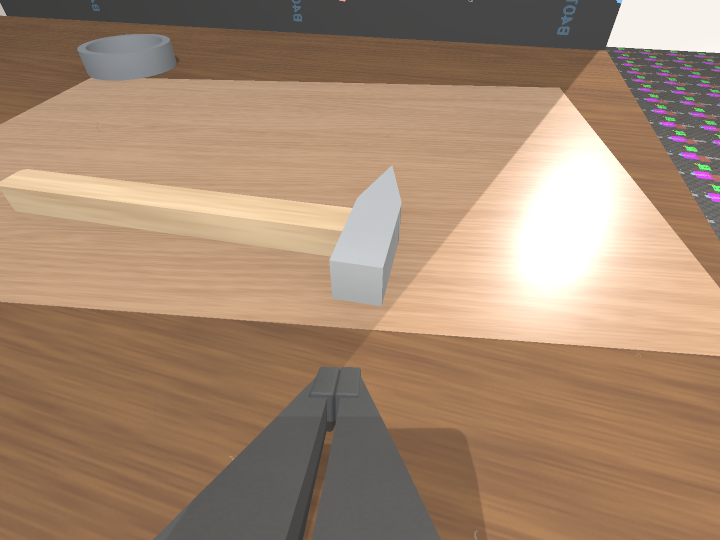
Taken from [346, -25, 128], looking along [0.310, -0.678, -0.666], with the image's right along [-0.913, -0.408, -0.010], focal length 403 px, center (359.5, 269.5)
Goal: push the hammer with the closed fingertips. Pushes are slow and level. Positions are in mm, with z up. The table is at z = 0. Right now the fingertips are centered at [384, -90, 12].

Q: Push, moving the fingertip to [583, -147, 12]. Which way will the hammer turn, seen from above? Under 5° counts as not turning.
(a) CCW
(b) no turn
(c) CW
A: c
